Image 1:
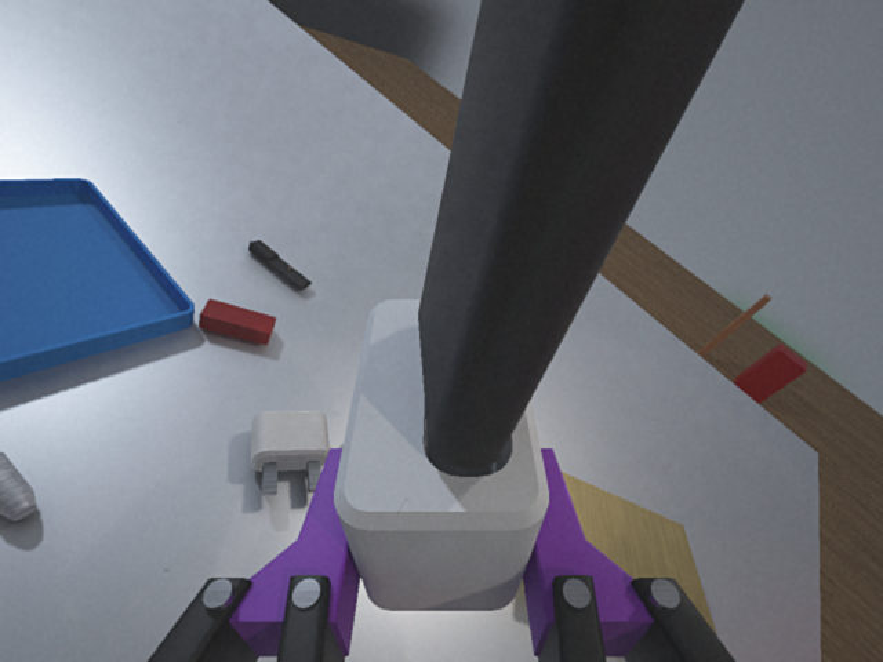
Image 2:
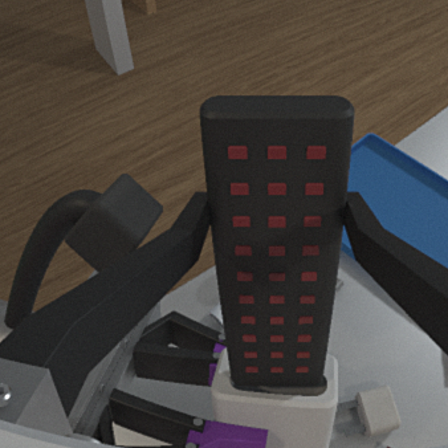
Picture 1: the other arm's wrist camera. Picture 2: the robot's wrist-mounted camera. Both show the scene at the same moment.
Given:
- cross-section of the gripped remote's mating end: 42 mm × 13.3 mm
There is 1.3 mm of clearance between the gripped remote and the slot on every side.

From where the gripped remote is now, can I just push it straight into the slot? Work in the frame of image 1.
No. Swing the gripped remote's tail end 11° to the left, pivoting on its tip. Turn it 5° clockwise, as seen from its tail end. Move the gripped remote 2.1 mm to the right and 1.1 mm away from the viewer. Then slide it straight in.
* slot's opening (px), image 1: x=464, y=375
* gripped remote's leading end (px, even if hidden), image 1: x=453, y=374
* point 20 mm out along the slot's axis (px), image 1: x=468, y=298
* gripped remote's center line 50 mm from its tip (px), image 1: x=539, y=106
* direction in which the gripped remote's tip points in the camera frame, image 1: [-0.19, 0.72, 0.67]
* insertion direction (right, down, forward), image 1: [0.00, 0.74, 0.67]
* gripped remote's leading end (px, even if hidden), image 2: x=277, y=375
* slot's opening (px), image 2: x=278, y=381
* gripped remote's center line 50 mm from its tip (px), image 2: x=277, y=310
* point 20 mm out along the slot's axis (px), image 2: x=279, y=352
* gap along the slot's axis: 1.6 mm
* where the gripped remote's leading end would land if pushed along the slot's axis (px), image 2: x=276, y=377
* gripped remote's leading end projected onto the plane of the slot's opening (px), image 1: x=453, y=379
